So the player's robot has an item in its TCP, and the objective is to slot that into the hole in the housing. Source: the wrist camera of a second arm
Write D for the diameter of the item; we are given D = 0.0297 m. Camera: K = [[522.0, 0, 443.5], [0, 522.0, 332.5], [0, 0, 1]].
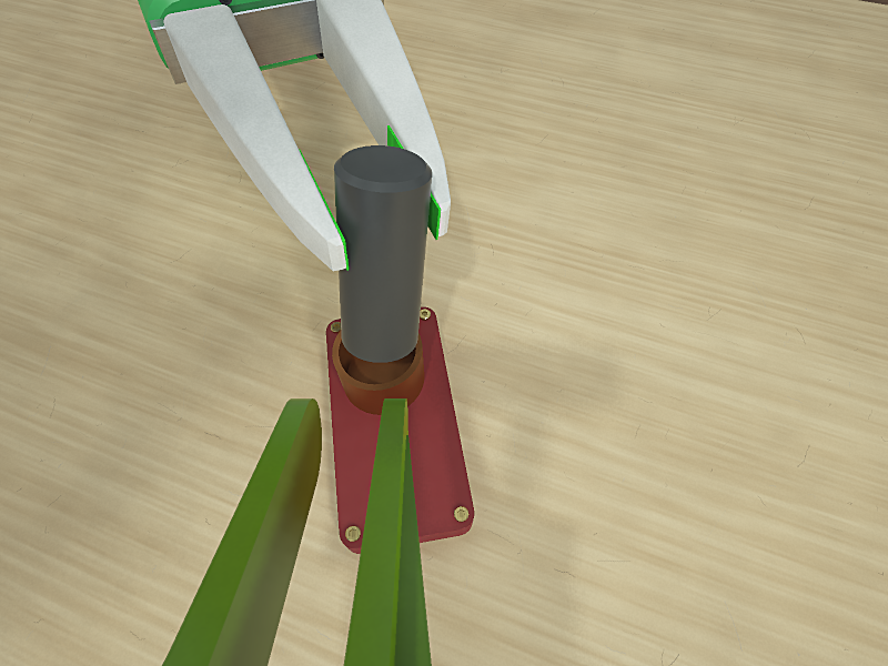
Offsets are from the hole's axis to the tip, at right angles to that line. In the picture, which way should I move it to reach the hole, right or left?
left
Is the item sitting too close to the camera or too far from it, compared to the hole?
Too close
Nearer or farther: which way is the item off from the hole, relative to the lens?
Nearer
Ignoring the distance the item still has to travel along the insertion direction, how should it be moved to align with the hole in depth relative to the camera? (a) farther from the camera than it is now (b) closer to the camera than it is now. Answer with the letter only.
a
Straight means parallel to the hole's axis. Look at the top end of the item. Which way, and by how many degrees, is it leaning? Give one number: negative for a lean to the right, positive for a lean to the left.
-10°
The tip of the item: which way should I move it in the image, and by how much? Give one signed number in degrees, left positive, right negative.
-10°
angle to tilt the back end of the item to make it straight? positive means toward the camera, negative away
+15°
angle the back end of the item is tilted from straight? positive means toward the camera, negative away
-15°
